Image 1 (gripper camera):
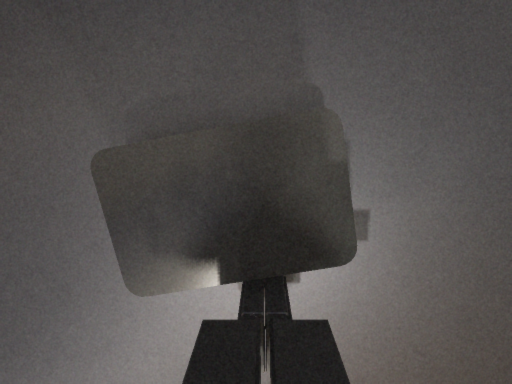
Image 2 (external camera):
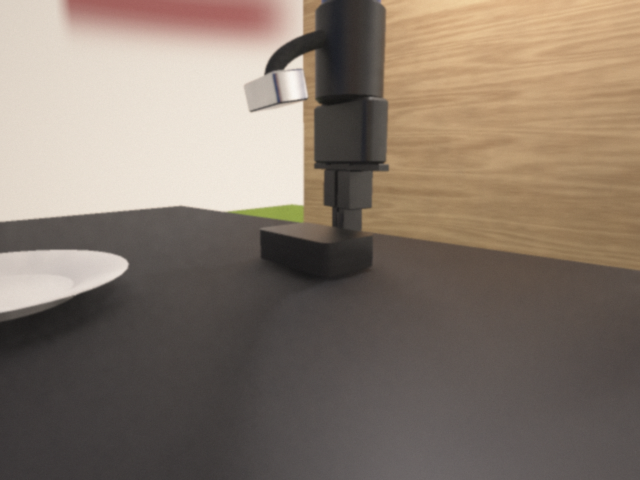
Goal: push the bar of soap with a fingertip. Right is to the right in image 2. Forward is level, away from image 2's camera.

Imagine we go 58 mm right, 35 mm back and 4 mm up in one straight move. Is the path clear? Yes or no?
Yes
